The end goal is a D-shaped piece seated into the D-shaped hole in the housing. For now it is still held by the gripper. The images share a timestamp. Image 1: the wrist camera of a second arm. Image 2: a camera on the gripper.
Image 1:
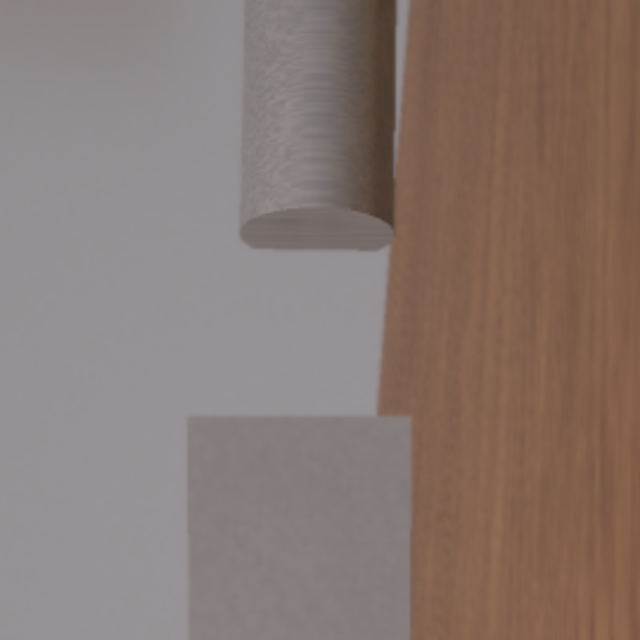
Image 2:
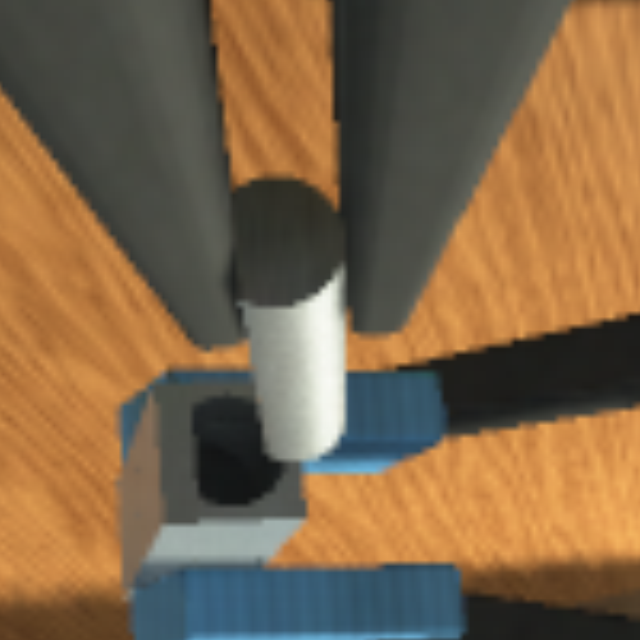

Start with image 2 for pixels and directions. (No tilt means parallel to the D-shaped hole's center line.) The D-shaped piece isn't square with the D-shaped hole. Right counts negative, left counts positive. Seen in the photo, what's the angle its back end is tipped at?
10°
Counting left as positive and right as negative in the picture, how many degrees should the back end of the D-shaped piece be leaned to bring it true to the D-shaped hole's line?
-10°
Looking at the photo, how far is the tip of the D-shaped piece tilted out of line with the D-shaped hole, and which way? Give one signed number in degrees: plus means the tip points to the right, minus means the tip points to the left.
10°
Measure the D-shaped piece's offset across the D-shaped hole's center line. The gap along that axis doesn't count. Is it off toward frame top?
Yes
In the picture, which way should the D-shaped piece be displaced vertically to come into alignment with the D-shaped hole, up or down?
Down
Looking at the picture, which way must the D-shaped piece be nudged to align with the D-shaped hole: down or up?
Down
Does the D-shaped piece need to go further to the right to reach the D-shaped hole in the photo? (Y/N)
N
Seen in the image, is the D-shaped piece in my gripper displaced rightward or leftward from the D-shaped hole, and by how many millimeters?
Rightward, 4.7 mm
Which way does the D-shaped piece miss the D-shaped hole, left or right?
right
